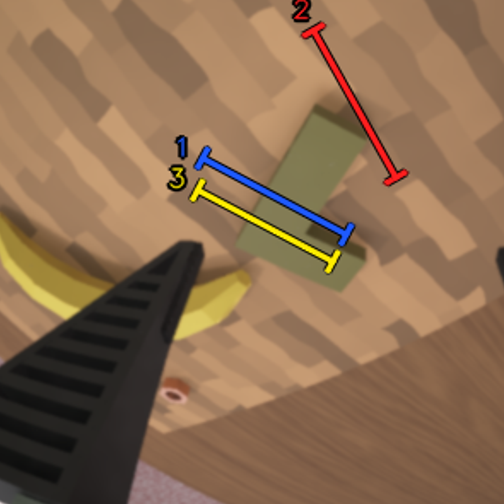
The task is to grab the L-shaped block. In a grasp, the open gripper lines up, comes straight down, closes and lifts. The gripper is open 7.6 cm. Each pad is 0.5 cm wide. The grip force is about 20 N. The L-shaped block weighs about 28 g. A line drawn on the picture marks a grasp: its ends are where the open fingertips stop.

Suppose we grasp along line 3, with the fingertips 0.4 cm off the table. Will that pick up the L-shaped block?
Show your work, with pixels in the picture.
Open fingertips: (197, 190) and (332, 261)
Way in: a finger hits the L-shaped block at (334, 267).
Answer: No
